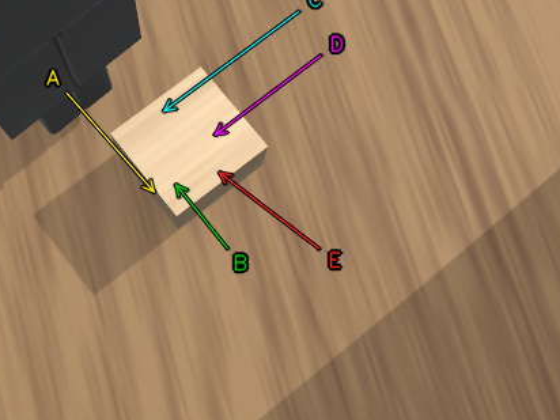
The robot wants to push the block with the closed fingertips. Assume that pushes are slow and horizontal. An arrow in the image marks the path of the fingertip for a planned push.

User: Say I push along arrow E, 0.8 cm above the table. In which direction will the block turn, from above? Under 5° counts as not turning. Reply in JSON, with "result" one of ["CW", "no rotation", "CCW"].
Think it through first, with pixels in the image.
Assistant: The push goes from (319, 248) to (219, 172).
In the image, it goes mostly left.
The center of mass is at (189, 149).
The push's line passes through the center of mass.
Pushing left, through the center of mass, slides it with almost no turn.
Answer: {"result": "no rotation"}
